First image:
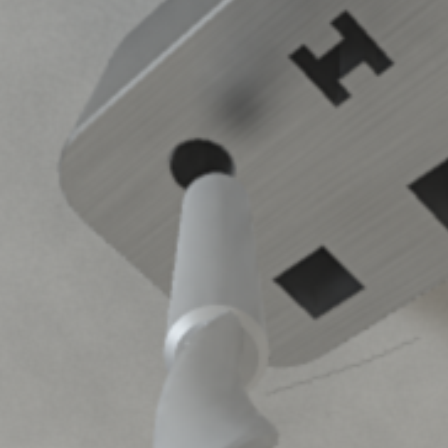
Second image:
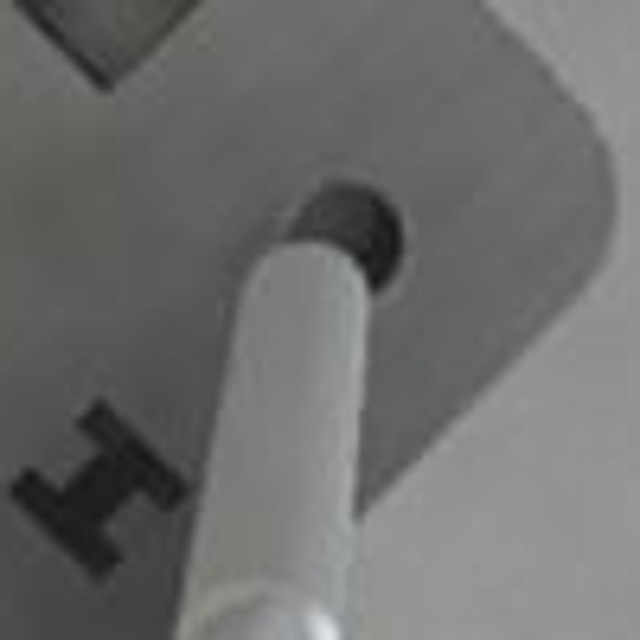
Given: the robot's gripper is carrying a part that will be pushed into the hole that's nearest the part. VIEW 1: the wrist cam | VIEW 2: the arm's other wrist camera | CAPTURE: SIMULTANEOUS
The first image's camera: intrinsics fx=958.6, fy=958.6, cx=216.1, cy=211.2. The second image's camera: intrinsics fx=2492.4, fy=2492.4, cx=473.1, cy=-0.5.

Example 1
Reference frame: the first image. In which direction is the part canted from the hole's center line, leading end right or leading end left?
left
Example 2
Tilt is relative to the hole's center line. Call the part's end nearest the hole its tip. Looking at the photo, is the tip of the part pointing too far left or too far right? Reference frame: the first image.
It's pointing too far left.
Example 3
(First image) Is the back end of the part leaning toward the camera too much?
Yes
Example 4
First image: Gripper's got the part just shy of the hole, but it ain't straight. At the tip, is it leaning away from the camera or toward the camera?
Away
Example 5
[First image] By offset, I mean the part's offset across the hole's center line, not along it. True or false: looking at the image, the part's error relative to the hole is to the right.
True
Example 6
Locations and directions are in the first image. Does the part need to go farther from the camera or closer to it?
Farther from the camera, by 3 mm.
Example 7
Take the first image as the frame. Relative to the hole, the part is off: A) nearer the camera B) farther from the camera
A
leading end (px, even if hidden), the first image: [216, 204]
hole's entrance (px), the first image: [200, 169]
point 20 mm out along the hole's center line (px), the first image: [177, 255]
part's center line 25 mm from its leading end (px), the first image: [216, 273]
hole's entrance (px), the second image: [346, 245]
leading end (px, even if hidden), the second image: [306, 295]
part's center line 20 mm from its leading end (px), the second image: [287, 433]
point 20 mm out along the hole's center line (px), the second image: [370, 276]
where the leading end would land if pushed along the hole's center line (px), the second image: [296, 275]
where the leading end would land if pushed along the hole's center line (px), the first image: [227, 157]
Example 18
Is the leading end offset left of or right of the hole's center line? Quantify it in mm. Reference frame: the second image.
4 mm left
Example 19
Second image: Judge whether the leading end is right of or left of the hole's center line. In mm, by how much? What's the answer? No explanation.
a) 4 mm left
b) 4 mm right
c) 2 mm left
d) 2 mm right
a
